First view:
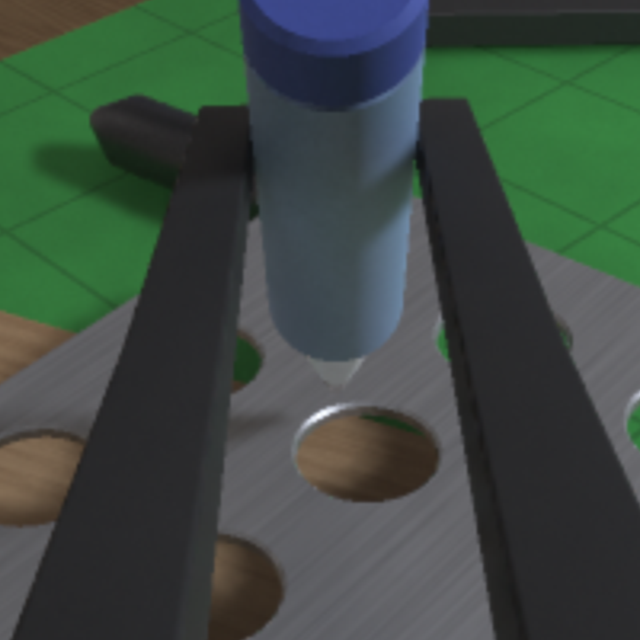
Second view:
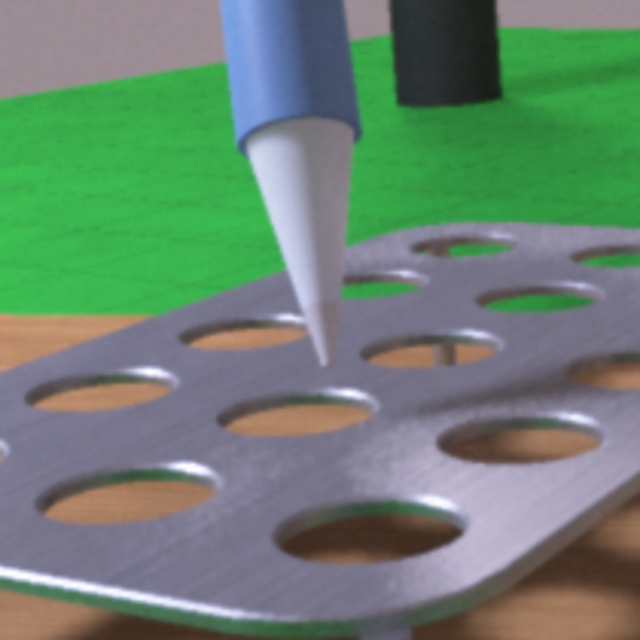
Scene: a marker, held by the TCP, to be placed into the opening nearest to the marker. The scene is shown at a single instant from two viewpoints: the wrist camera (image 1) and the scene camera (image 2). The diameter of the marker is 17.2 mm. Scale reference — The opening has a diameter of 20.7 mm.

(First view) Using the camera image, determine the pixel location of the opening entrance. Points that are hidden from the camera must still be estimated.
[366, 450]

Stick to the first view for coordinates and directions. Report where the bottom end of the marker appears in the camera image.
[336, 388]

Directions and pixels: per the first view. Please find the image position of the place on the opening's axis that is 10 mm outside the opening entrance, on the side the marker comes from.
[365, 396]

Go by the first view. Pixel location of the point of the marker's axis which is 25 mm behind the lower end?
[335, 321]

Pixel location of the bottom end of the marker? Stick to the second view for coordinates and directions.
[329, 365]

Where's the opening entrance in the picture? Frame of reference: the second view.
[298, 411]

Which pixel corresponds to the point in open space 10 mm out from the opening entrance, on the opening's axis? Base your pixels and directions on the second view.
[292, 339]

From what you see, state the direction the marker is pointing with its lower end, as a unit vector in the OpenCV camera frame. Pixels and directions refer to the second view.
[0.16, 0.93, -0.33]

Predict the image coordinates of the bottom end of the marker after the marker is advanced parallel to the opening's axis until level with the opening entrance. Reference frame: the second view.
[333, 419]

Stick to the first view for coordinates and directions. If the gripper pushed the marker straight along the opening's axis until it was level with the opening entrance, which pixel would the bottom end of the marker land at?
[337, 426]

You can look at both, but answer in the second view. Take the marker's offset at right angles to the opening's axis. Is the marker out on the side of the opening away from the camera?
No

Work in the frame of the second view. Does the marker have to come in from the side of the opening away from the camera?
No

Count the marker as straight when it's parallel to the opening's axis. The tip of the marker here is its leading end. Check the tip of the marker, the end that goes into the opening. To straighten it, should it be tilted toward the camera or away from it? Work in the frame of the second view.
Away from it

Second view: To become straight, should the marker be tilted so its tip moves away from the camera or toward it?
It should be tilted so its tip moves away from the camera.

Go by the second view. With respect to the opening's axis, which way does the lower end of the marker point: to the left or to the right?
right

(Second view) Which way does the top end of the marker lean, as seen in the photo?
Left

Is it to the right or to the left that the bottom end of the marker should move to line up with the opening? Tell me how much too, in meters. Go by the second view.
left, 0.005 m

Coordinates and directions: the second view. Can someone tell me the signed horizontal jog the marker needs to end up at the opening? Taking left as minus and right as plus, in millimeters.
-5 mm
